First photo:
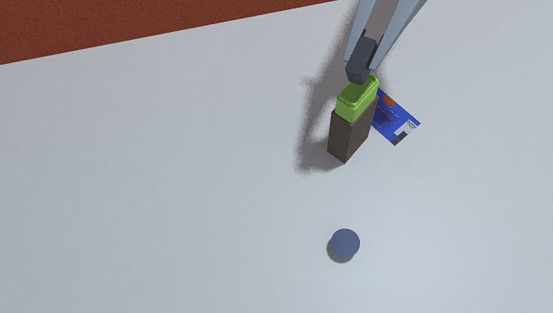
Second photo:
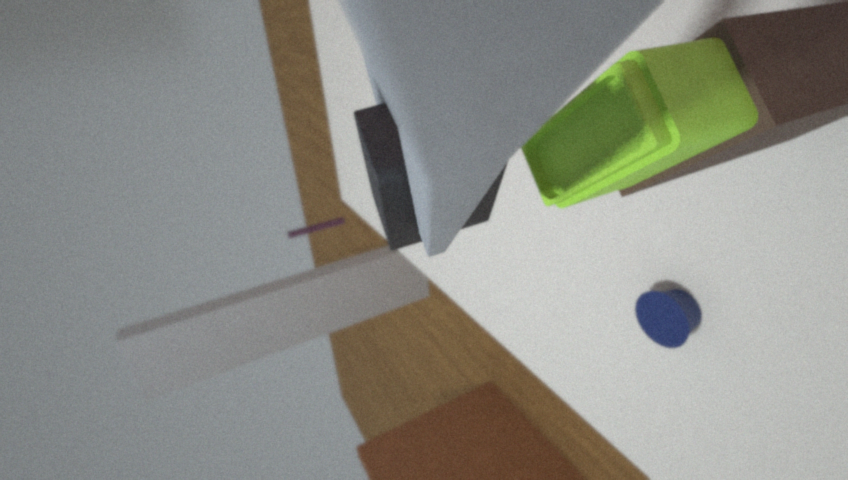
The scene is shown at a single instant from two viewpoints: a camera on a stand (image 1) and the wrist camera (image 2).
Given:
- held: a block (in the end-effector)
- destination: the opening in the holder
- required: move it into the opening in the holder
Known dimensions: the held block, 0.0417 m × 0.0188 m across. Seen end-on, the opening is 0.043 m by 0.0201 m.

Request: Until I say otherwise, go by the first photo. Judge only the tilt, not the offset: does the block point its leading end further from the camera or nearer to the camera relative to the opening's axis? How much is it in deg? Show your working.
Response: Leading end at (363, 66)
20 mm back along its center line: (361, 58)
If it were straight, that would be at (365, 55)
The difference has a component of 3.7 px nearer to the camera
At about 0.78 px/mm, that's 3.7 / 0.78 = 4.7 mm
Its rear end leans asin(4.7 / 20) = 14° that way, so its leading end points further from the camera
Answer: Further, 14°

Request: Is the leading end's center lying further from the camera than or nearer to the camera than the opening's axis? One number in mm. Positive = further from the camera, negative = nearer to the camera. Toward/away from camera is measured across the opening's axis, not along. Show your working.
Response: The first photo: leading end at (363, 66), opening at (358, 86)
The second photo: leading end at (485, 158), opening at (575, 145)
Let g be the gap along the axis, d the offset away from the first photo's camera, and s the offset to the right in the first photo
s ≈ 0.6 mm
In the first photo it looks 21.9 mm out along the axis: 0.56 g + 0.83 d = 21.9
In the second photo it looks 21.0 mm out along the axis: 0.72 g - 0.51 d - 0.46 s = 21.0
Solving: g = 32.6 mm, d = 4.4 mm
Answer: 4.4

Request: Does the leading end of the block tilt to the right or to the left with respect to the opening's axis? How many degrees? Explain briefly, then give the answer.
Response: Leading end at (363, 66)
20 mm back along its center line: (361, 58)
If it were straight, that would be at (365, 55)
The difference has a component of 3.3 px to the left
At about 0.97 px/mm, that's 3.3 / 0.97 = 3.4 mm
Its rear end leans asin(3.4 / 20) = 10° that way, so its leading end points to the right
Answer: Right, 10°

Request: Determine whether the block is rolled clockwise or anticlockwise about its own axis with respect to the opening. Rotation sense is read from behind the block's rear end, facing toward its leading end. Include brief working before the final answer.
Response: Across its leading end, its midline runs from (355, 64) to (371, 69)
Matched to the opening, that would run from (356, 62) to (370, 71)
So it's rolled about 12° anticlockwise
Answer: Anticlockwise
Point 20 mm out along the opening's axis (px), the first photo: (360, 76)
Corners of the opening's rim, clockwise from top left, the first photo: (362, 70), (377, 79), (354, 104), (340, 94)
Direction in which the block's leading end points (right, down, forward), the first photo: [0.26, 0.23, 0.94]
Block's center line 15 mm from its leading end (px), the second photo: (427, 175)
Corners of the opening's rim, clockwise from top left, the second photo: (522, 146), (615, 68), (650, 143), (545, 202)
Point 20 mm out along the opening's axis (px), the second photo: (519, 159)
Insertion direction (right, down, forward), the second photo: [0.88, -0.28, 0.40]
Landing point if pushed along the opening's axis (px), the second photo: (583, 133)
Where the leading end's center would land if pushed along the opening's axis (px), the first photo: (359, 83)

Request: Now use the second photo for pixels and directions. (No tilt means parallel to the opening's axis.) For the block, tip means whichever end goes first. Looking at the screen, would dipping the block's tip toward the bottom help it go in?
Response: Yes

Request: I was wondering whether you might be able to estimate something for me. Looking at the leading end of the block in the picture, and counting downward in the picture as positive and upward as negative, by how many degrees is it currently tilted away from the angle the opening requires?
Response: -2°
